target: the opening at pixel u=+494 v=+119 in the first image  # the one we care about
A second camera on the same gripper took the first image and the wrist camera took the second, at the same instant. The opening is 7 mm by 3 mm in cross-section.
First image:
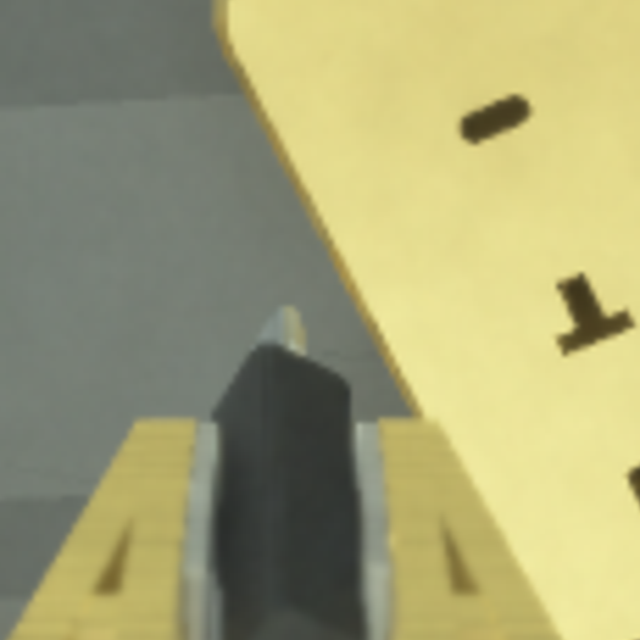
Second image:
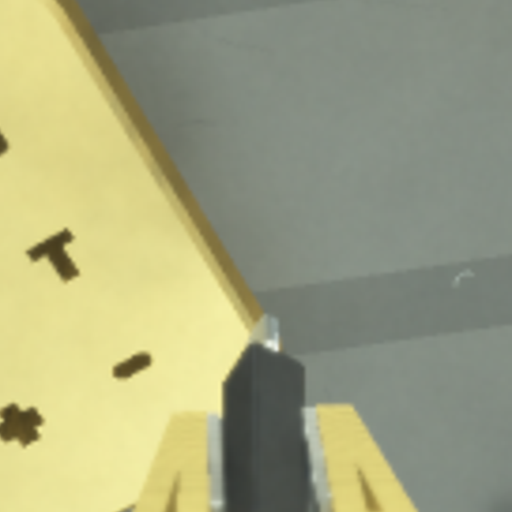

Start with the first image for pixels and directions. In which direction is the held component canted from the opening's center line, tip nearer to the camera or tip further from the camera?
further
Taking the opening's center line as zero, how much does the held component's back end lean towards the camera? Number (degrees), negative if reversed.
1.6
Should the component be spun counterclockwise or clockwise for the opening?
Clockwise
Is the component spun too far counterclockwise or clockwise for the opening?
Counterclockwise
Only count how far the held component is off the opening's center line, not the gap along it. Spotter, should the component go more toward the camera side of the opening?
Yes
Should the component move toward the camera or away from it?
toward
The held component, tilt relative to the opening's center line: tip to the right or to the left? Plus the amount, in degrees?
4.9 degrees left
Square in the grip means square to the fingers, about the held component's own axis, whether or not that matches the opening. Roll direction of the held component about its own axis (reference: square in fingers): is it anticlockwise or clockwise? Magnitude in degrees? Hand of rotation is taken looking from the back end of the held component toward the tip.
30.5 degrees clockwise
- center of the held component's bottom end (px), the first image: [274, 326]
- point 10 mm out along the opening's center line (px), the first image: [501, 158]
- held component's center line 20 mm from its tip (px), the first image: [282, 438]
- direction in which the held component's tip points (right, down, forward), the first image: [-0.04, -0.34, 0.94]
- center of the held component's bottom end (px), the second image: [261, 326]
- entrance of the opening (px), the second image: [132, 366]
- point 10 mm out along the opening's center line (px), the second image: [132, 397]
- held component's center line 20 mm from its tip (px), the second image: [263, 401]
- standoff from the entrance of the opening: 16.0 mm
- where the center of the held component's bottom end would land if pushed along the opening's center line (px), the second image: [251, 279]
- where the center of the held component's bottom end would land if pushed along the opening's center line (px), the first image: [284, 250]
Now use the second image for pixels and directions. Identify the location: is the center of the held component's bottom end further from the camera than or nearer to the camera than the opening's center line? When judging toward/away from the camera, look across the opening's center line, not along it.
nearer
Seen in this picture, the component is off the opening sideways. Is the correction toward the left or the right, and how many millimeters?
Toward the left, 19.6 mm
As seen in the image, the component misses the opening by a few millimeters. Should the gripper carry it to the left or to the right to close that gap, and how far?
To the left, 19.6 mm
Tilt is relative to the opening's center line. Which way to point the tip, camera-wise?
Away from the camera.
